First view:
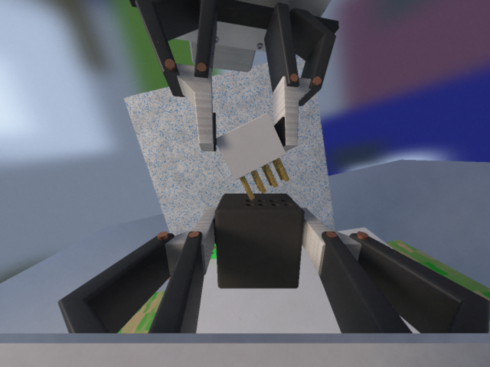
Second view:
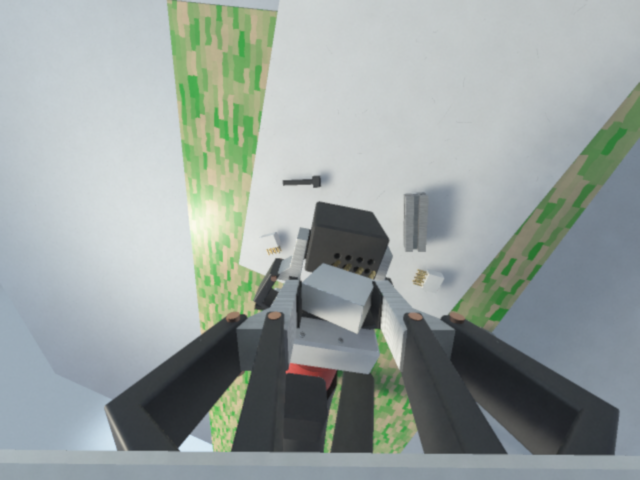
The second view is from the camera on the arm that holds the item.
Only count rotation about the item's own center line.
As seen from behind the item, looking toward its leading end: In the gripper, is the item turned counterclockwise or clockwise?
Clockwise
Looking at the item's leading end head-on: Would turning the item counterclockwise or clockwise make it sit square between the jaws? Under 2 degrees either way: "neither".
Clockwise
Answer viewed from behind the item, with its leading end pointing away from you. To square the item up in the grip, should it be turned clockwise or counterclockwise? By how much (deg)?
6 degrees counterclockwise
